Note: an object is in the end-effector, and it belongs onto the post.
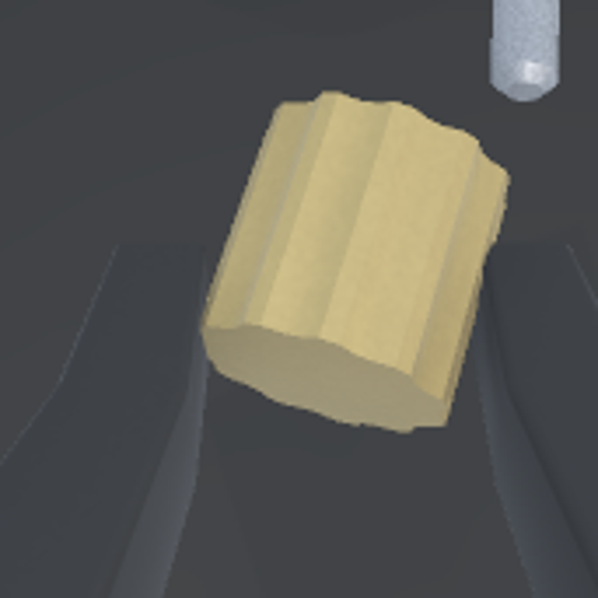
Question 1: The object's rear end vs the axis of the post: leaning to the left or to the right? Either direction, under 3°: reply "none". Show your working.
Leading end at (387, 162)
20 mm back along its center line: (319, 377)
If it were straight, that would be at (372, 386)
The difference has a component of 53.3 px to the left
At about 12.45 px/mm, that's 53.3 / 12.45 = 4.3 mm
Its rear end leans asin(4.3 / 20) = 12° that way, so its leading end points to the right
=> left
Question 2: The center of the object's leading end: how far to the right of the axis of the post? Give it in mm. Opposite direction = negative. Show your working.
Leading end at (387, 162), post at (524, 91)
Gap along the axis ≈ 7.8 mm
Pushed straight on, it lands at (392, 83)
Its miss has a component of 132.1 px to the left
Scale that way ≈ 11.42 px/mm
Offset = 132.1 / 11.42 = 11.6 mm
=> -11.6
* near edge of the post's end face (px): (525, 81)
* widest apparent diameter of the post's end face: 38 px
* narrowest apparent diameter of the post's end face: 19 px
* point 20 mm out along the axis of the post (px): (519, 304)
